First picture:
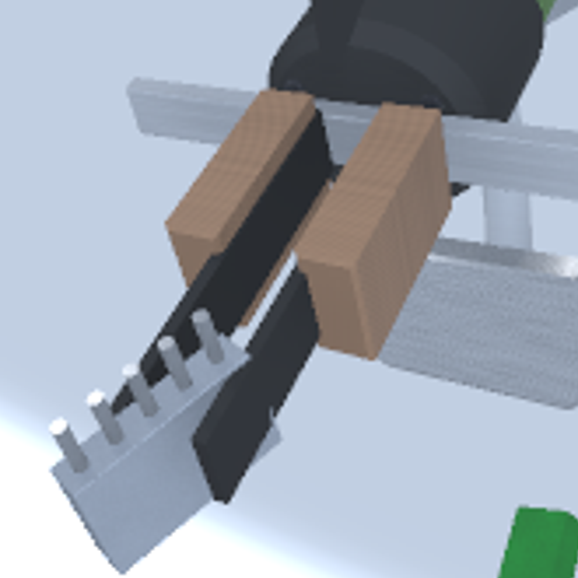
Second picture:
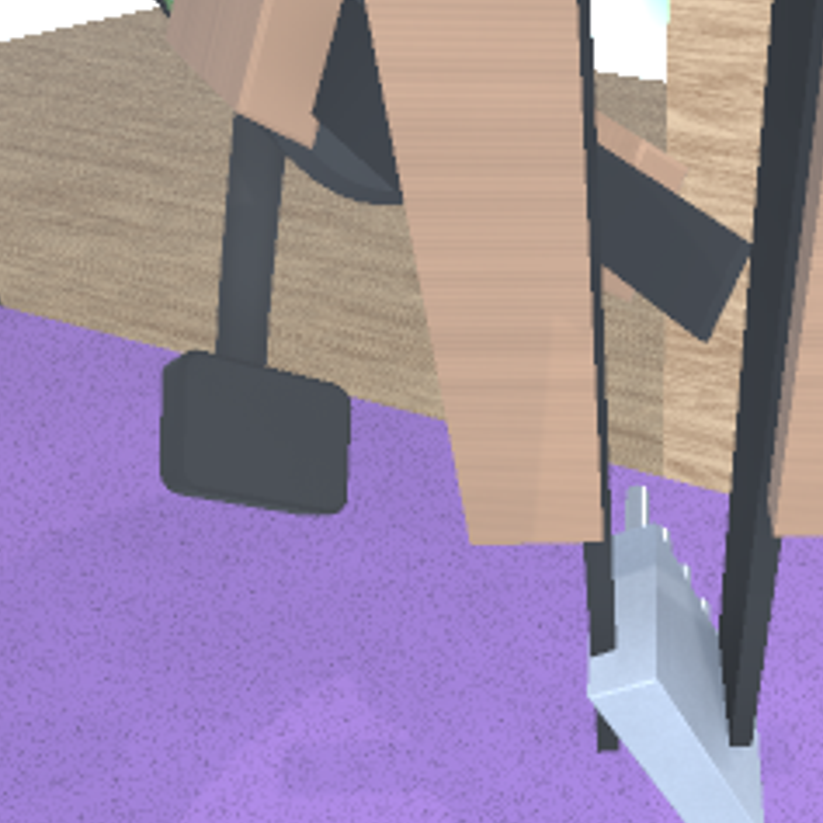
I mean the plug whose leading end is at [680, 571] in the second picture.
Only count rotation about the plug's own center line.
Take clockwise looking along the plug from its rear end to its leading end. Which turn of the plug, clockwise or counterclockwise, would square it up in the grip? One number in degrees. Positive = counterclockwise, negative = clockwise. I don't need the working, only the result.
-23
